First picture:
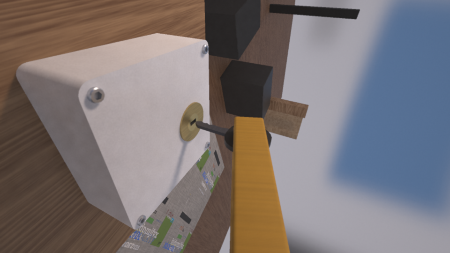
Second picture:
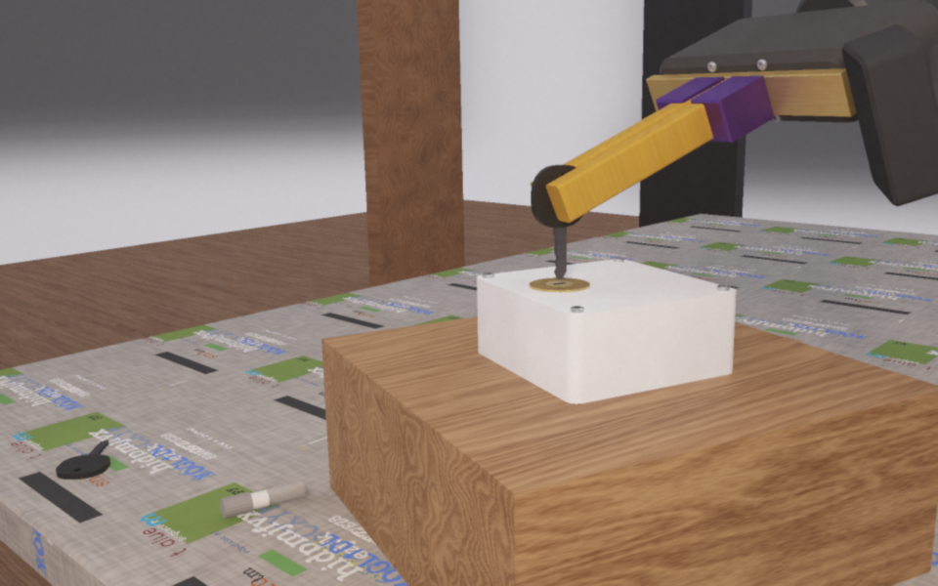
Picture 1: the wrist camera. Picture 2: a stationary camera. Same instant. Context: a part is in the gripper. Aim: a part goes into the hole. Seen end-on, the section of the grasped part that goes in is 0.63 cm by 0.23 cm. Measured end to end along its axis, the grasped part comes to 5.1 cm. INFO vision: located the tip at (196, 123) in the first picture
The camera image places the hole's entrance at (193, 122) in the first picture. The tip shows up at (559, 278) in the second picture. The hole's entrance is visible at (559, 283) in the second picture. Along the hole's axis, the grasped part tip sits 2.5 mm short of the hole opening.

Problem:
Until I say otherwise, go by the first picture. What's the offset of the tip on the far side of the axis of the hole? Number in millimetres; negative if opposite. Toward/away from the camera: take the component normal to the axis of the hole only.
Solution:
0.0

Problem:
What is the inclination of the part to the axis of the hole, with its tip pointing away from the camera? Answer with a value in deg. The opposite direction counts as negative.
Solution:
0

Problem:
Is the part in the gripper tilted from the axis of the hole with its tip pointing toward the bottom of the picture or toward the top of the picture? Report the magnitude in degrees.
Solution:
0°

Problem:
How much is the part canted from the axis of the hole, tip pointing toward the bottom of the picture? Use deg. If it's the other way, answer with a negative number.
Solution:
0
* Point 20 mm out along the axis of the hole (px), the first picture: (219, 130)
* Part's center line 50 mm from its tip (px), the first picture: (267, 144)
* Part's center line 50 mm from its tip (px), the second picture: (559, 167)
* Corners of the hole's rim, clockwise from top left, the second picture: (551, 284), (564, 282), (567, 283), (554, 285)
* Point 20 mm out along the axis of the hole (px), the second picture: (559, 240)
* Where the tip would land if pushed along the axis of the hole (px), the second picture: (559, 283)
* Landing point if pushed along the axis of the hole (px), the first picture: (193, 122)
